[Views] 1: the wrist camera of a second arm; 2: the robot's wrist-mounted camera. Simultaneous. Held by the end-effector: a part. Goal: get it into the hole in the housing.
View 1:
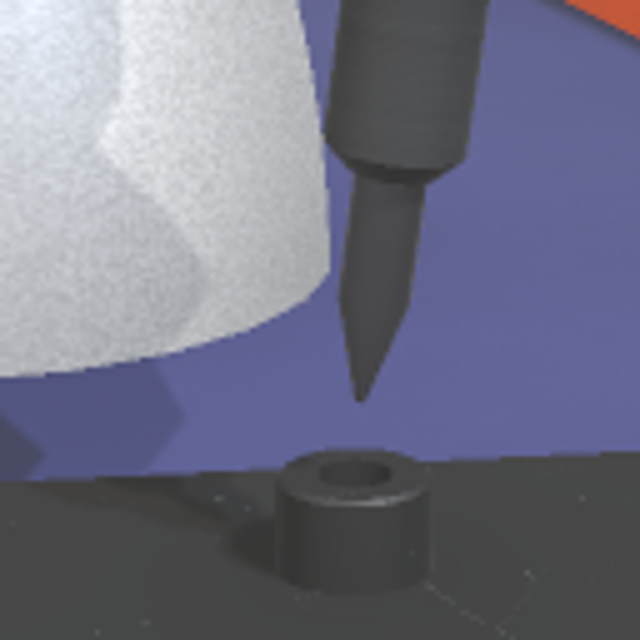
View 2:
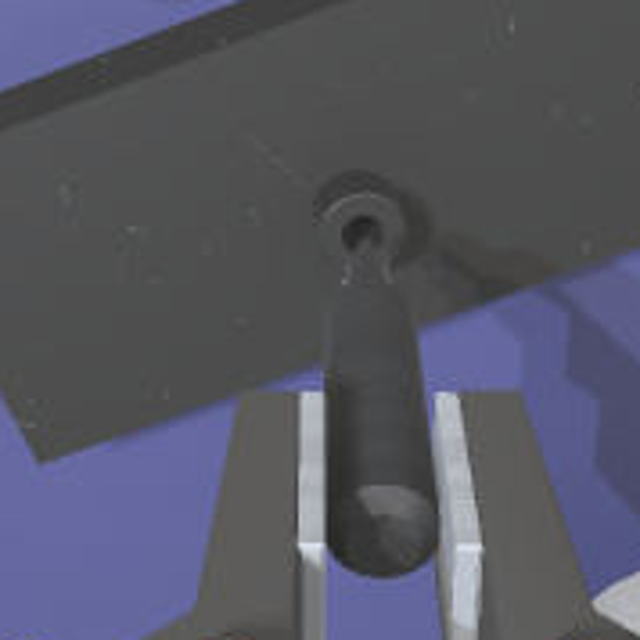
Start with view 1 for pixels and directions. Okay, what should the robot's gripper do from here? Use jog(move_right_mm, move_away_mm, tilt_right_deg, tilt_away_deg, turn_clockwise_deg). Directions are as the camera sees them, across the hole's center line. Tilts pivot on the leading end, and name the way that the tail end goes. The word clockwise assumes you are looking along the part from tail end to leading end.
jog(-0.3, 3.0, -7, 2, 0)
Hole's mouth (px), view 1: [354, 473]
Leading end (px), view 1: [359, 401]
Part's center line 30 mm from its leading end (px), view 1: [408, 48]
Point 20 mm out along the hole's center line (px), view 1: [357, 245]
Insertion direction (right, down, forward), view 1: [-0.04, 0.95, 0.30]
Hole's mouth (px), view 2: [363, 234]
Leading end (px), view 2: [364, 241]
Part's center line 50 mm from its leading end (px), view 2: [378, 454]
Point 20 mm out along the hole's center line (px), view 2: [385, 303]
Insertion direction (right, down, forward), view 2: [-0.11, -0.42, 0.90]
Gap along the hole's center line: 8 mm
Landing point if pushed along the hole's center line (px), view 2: [357, 217]
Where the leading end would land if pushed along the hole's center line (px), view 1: [359, 486]
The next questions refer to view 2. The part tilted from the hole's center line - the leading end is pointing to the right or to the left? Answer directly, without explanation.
Right
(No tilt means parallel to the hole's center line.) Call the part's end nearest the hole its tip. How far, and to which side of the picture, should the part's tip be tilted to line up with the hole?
7° to the left
